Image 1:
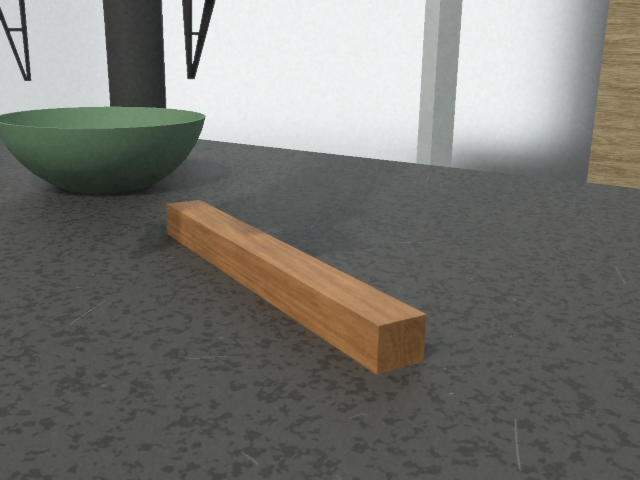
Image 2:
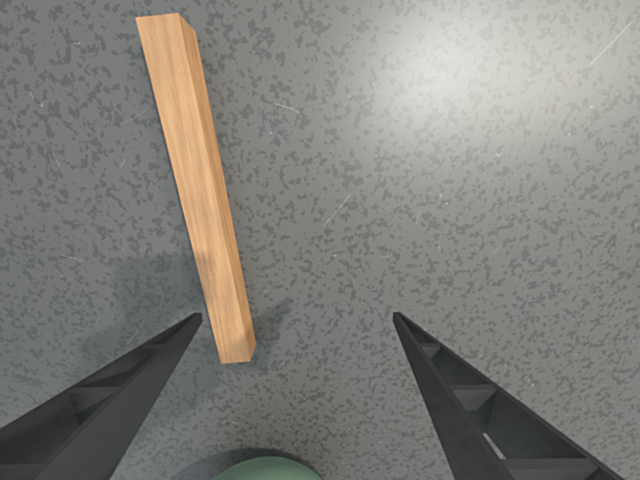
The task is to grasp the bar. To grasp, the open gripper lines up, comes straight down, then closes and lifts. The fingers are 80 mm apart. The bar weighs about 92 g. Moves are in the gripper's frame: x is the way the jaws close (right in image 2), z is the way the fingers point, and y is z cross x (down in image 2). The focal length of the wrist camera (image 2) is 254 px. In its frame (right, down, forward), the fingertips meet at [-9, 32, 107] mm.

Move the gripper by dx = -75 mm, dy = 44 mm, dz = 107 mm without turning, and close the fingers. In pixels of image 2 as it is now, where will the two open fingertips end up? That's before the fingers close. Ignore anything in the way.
[174, 290] and [267, 290]

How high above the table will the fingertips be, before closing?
10 mm

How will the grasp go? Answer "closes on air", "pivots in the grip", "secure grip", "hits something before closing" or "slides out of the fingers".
secure grip
